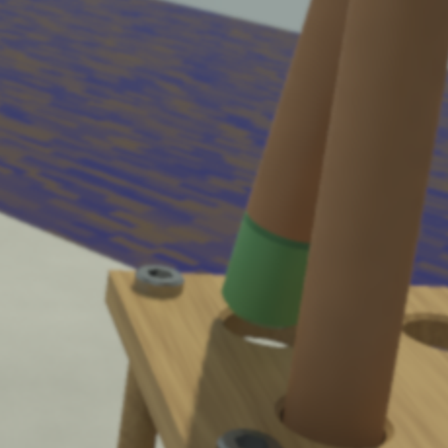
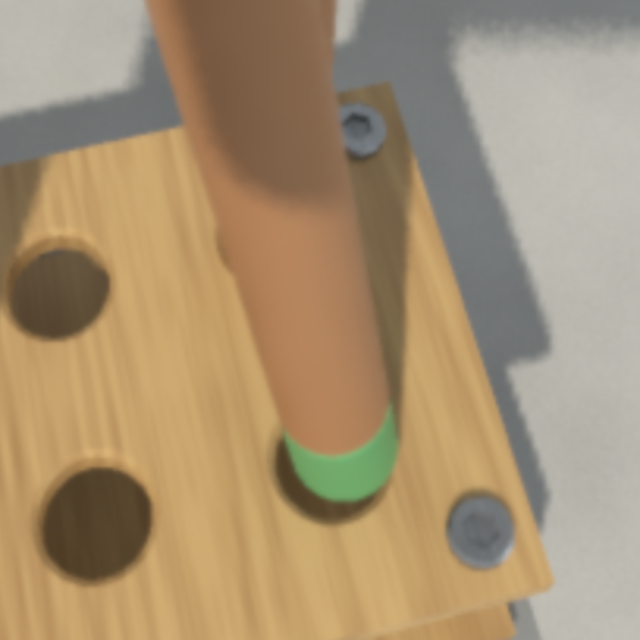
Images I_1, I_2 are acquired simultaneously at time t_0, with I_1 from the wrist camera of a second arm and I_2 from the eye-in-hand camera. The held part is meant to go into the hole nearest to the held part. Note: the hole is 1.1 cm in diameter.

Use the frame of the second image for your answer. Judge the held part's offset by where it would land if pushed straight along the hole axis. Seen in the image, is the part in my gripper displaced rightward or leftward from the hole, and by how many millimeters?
Rightward, 1.4 mm

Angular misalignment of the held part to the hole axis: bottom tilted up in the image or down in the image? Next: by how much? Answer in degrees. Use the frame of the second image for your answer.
Down, 6 degrees

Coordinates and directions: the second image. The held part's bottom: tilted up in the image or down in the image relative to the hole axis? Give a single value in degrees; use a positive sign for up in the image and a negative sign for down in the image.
-6

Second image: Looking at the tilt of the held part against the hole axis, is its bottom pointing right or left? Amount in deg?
Right, 7 degrees
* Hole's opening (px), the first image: (269, 324)
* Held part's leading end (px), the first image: (260, 309)
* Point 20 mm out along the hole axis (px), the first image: (293, 166)
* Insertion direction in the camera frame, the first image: [-0.12, 0.98, 0.18]
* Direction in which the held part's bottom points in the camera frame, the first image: [-0.25, 0.93, 0.29]
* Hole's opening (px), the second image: (330, 457)
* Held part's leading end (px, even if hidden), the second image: (345, 449)
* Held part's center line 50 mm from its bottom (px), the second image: (278, 182)
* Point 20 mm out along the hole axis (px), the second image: (337, 395)
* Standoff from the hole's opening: 1.8 mm
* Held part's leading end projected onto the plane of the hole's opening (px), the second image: (344, 454)
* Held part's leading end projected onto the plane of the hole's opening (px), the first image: (258, 323)
